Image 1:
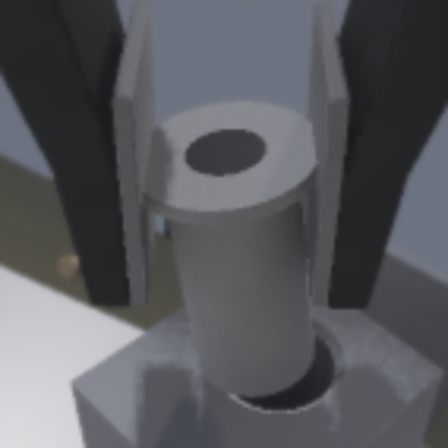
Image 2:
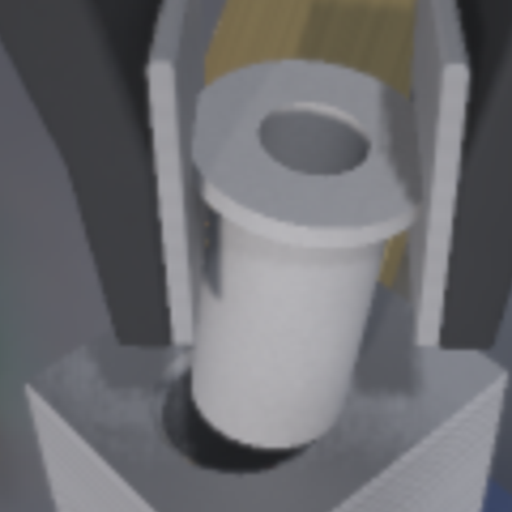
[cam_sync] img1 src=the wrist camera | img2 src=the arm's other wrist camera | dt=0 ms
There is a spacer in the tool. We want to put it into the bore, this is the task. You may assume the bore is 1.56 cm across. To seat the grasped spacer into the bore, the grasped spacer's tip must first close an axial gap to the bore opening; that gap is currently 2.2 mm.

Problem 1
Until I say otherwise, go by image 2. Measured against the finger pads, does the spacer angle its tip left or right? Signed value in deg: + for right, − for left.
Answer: -7
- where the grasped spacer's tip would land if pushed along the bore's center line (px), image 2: [269, 399]
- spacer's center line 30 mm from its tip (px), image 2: [311, 154]
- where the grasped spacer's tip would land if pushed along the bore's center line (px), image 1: [255, 362]
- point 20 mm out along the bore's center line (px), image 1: [285, 250]
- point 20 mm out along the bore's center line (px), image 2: [231, 255]
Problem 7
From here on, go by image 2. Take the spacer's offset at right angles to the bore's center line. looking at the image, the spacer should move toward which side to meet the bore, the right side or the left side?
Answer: the left side
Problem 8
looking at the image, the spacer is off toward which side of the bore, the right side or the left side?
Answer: the right side
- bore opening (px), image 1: [278, 359]
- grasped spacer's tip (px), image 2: [269, 384]
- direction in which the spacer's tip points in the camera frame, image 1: [0.12, 0.79, 0.60]
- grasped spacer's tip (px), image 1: [256, 351]
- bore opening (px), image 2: [239, 403]
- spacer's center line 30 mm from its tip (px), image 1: [227, 164]
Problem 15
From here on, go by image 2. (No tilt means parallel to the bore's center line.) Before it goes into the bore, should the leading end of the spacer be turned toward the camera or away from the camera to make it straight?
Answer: toward
